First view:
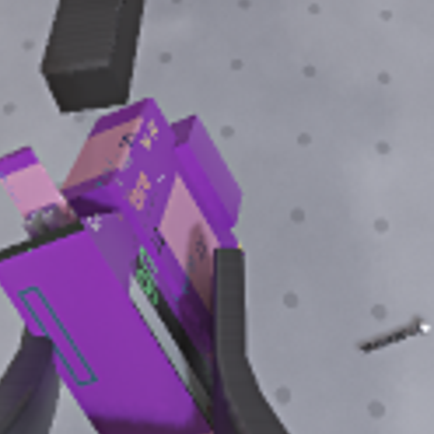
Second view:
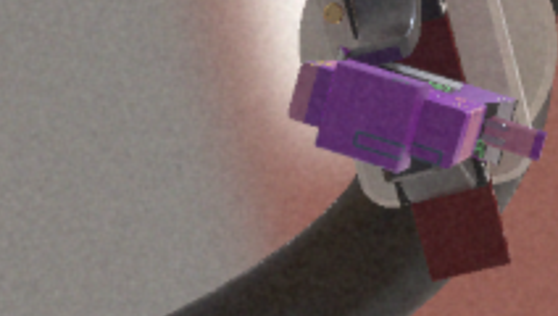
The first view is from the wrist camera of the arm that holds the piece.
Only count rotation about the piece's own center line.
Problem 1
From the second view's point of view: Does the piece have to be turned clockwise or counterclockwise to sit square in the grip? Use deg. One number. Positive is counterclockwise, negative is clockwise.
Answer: 30
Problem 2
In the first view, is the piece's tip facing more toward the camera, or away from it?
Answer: Away
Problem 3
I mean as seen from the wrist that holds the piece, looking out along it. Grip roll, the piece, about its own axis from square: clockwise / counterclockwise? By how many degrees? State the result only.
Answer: 30° counterclockwise
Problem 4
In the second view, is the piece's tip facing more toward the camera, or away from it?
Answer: Toward
